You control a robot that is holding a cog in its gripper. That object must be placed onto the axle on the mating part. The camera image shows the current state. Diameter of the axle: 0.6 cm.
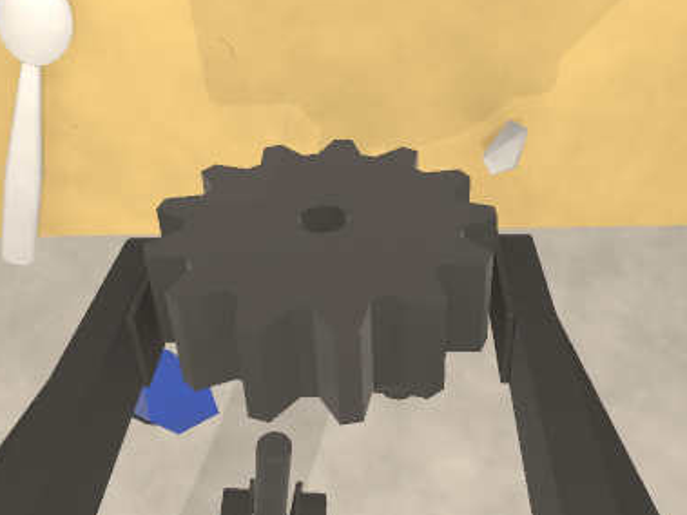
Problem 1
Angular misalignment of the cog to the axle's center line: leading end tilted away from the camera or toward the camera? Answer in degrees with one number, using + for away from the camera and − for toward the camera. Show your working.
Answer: If it were straight, the cog would be seen about 42° from end-on
It's seen about 51° from end-on
Its tail end leans 51 - 42 = 9° away from the camera, so its leading end points toward the camera
So: -9
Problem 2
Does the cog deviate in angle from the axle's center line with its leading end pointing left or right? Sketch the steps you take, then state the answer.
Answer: Leading end at [329, 301]
10 mm back along its center line: [325, 246]
If it were straight, that would be at [334, 253]
The difference has a component of 9.7 px left
At about 7.13 px/mm, that's 9.7 / 7.13 = 1.4 mm
Its tail end leans asin(1.4 / 10) = 8° that way, so its leading end points right
So: Right
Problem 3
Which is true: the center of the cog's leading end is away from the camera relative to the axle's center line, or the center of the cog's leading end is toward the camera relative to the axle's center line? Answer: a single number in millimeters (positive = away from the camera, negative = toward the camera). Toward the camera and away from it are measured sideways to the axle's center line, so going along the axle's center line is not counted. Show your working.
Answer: Leading end at [329, 301], axle at [274, 444]
Gap along the axis ≈ 30.8 mm
Pushed straight on, it lands at [315, 419]
Its miss has a component of 27.8 px away from the camera
Scale that way ≈ 5.14 px/mm
Offset = 27.8 / 5.14 = 5.4 mm
So: 5.4
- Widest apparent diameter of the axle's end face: 28 px
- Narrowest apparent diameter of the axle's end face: 24 px
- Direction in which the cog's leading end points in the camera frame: [0.01, 0.85, 0.53]
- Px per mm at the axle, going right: 6.0
